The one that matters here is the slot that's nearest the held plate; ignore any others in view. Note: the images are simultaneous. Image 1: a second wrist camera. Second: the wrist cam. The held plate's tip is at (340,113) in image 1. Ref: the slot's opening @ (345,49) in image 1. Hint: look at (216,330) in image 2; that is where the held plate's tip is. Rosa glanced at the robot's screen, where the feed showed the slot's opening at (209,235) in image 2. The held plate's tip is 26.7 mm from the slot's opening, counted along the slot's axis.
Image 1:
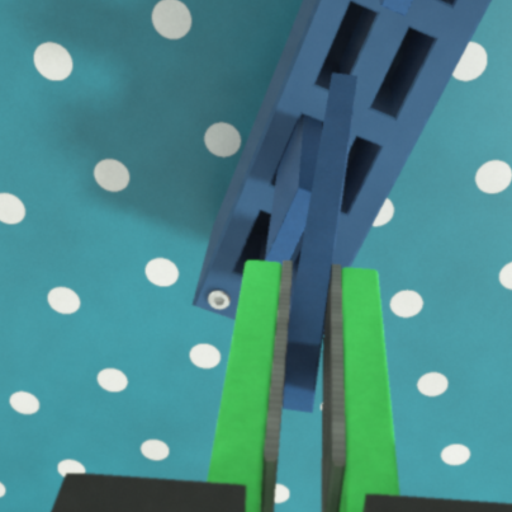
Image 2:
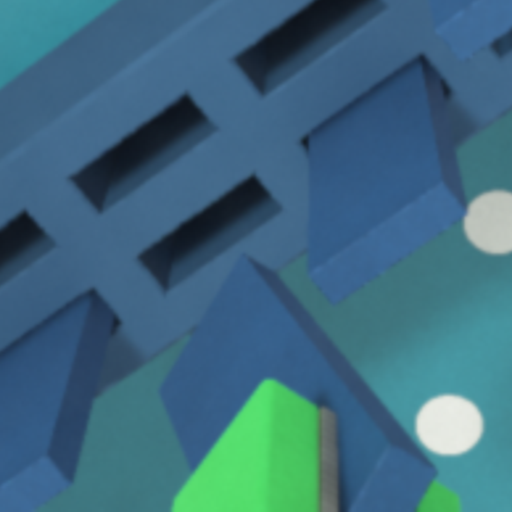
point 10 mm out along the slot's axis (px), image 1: (345,65)
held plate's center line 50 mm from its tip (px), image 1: (304,349)
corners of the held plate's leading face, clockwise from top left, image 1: (332,72), (357,75), (348,150), (325,147)
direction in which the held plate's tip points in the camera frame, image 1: [0.13, -0.77, 0.63]
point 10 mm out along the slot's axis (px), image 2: (203,274)
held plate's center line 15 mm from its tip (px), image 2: (244,377)
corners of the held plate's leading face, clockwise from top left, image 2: (241,251), (275,271), (191,409), (157,390)
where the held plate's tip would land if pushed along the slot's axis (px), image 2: (230,217)
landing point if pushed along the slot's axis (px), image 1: (339,66)

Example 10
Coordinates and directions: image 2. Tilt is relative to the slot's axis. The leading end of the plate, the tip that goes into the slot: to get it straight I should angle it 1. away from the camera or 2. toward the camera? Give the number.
2

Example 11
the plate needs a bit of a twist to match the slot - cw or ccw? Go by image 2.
cw

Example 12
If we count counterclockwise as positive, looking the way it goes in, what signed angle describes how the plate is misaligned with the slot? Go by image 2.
19°

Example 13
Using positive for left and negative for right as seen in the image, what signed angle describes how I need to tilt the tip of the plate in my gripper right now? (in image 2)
-12°

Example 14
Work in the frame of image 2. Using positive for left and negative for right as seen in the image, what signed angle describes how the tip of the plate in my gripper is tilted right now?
12°

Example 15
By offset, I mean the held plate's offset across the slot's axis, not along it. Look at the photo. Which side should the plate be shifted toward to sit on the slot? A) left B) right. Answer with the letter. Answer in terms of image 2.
A

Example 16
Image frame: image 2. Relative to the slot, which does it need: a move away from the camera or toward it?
away
